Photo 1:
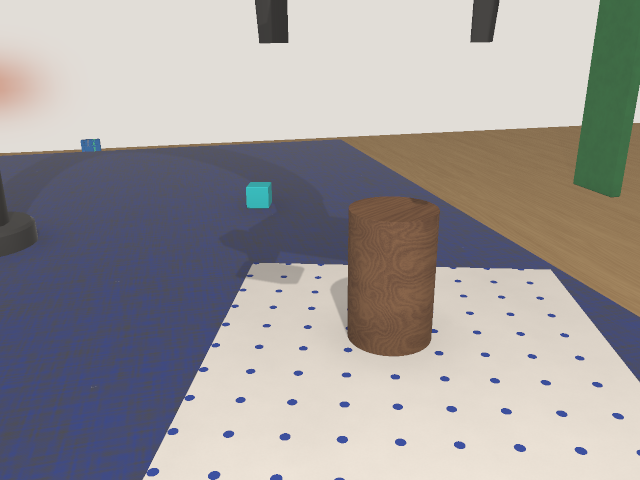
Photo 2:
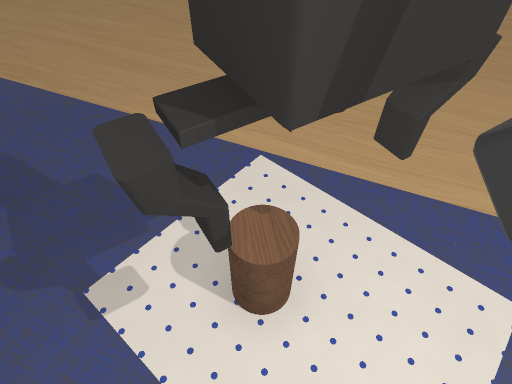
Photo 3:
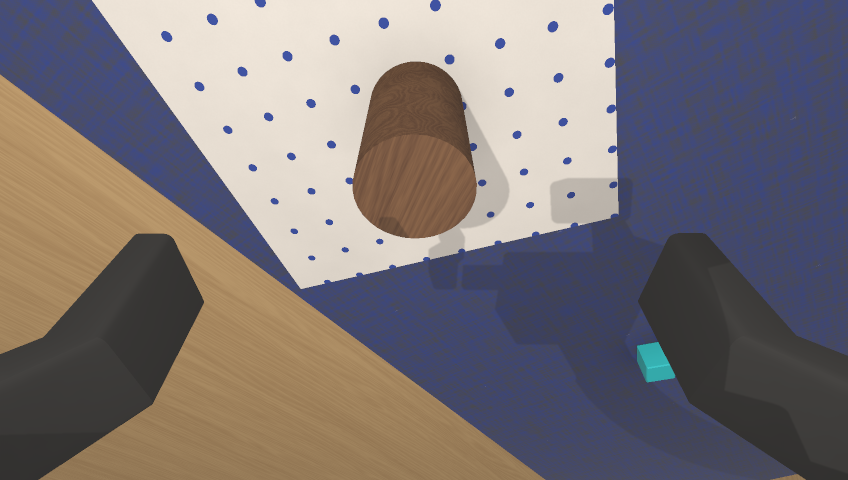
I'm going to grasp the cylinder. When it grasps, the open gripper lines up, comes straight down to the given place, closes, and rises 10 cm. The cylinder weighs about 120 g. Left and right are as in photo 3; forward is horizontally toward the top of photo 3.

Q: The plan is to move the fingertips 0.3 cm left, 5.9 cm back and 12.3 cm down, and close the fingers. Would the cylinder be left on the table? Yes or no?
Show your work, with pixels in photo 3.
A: Open fingertips: (322, 183) and (510, 183)
Their height above the table: 5.8 cm
Way in: clear.
The fingers overlap it by 2.8 cm from their tips.
Width at the pads: 5.2 cm
Once gripped, the pads press on it about 10° from head-on.
Weight: about 120 g
Center of mass: (415, 144), 1.5 cm horizontally from the middle of where it's gripped
The pads can hold that.
Answer: No

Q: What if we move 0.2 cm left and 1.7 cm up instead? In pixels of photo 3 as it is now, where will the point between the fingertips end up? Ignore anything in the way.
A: (408, 340)

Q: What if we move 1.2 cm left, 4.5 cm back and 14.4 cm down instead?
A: (398, 139)

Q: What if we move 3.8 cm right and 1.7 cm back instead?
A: (584, 322)

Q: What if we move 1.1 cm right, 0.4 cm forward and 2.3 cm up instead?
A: (492, 354)

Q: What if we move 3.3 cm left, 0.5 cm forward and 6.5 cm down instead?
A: (314, 114)

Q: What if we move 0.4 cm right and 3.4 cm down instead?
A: (436, 181)

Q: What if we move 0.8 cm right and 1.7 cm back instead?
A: (455, 322)

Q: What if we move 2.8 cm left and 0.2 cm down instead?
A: (288, 264)
